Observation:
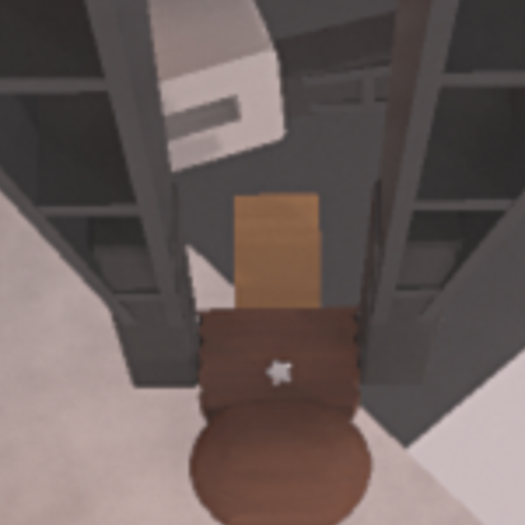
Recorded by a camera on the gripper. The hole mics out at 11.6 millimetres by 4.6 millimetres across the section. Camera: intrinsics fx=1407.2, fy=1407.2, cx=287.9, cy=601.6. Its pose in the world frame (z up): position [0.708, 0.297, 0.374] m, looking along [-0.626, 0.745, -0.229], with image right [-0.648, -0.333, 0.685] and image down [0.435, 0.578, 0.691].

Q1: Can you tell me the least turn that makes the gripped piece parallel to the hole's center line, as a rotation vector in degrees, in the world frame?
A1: [17, -10, -7]

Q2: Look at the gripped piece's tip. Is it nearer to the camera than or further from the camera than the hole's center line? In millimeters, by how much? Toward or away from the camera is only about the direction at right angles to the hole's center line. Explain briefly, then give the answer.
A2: Tip at (276, 201), hole at (196, 120)
Gap along the axis ≈ 13.1 mm
Pushed straight in, it lands at (246, 125)
Its miss has a component of 24.7 px further from the camera
Scale that way ≈ 5.5 px/mm
Offset = 24.7 / 5.5 = 4.5 mm
Final answer: further, 4.5 mm

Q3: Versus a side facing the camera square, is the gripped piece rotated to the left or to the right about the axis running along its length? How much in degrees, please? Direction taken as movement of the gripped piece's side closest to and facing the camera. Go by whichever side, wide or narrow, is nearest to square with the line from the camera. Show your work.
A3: Across its tip, its midline runs from (236, 202) to (316, 200)
Square to the camera, that would run from (236, 202) to (316, 200)
So it's rolled about 0°
Final answer: 0°

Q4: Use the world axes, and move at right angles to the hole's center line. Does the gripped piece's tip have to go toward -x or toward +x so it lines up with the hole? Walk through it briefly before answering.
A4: Move to the right ≈ -5.7 mm, along [-0.71, -0.58, 0.40]
Move further from the camera ≈ -4.5 mm, along [-0.56, 0.81, 0.18]
x: -5.7 × -0.71 + -4.5 × -0.56 = 6.6 mm
Final answer: +x

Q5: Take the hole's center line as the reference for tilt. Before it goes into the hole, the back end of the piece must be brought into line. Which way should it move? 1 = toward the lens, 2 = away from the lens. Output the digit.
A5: 1

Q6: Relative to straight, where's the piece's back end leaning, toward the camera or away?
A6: It's leaning away from the camera.

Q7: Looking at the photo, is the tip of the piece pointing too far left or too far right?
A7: It's pointing too far right.

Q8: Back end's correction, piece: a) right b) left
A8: a

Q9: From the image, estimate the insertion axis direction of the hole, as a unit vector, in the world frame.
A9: [-0.43, -0.10, -0.90]

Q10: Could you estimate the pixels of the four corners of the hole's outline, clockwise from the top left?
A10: (149, 120), (237, 93), (241, 120), (155, 145)

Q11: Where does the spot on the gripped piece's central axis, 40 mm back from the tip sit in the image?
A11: (281, 508)

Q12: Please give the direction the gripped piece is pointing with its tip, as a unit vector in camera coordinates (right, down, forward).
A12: [-0.02, -0.98, 0.20]

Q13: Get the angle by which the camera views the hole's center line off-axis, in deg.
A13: 47°

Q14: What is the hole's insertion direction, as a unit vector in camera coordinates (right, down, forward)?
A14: [-0.30, -0.86, 0.40]
